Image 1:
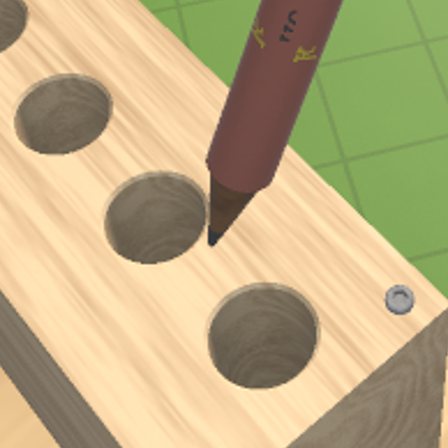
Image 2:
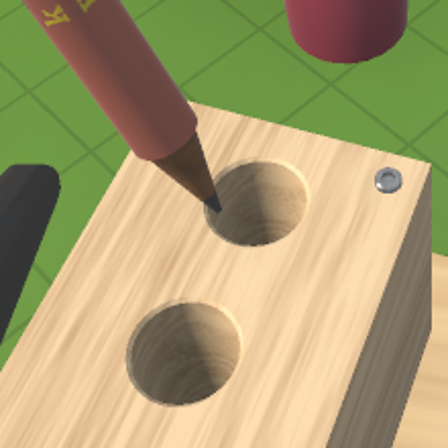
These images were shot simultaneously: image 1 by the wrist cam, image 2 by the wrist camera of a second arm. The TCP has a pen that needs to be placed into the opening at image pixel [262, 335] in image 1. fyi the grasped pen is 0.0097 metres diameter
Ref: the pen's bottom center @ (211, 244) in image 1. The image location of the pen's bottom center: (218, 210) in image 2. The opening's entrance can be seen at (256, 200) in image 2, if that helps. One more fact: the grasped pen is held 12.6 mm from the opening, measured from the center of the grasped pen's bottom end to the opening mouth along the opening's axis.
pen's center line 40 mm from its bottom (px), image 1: (288, 36)
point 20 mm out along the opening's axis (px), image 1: (253, 264)
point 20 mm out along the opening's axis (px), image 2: (239, 125)
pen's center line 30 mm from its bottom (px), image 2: (113, 59)
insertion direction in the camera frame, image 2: [0.05, 0.62, 0.78]
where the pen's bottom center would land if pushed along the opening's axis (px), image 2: (231, 254)
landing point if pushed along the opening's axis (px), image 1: (218, 288)
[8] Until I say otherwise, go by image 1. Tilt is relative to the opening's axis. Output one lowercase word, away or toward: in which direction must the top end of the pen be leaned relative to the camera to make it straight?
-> toward
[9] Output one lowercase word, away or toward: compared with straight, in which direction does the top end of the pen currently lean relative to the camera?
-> away
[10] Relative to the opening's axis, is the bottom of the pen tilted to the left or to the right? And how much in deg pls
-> left, 20°
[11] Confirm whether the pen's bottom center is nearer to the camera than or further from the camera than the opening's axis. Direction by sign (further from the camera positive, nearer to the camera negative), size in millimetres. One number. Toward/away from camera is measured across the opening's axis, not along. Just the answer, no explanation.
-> 8.8
